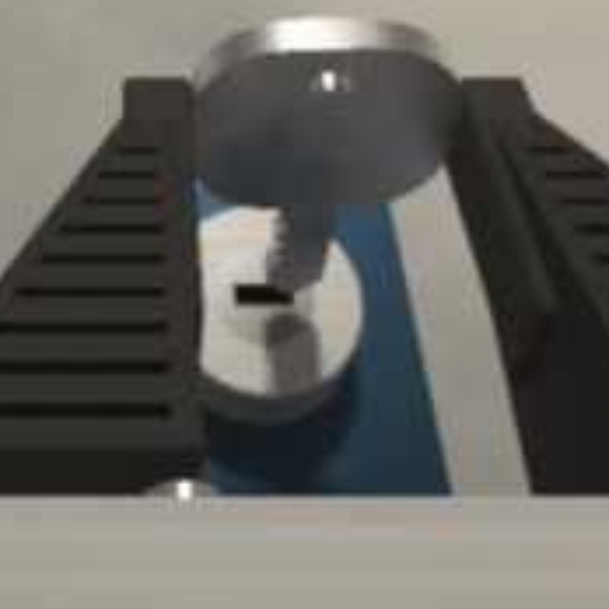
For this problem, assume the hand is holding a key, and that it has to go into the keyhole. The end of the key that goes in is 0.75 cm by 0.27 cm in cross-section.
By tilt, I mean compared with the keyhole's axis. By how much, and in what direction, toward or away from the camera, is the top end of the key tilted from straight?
5° away from the camera
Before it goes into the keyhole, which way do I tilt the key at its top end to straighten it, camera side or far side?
Camera side
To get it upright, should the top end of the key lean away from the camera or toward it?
toward
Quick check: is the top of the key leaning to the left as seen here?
Yes.
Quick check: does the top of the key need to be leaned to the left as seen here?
No.
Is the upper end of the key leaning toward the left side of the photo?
Yes
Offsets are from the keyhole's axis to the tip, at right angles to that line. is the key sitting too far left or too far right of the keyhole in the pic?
too far right
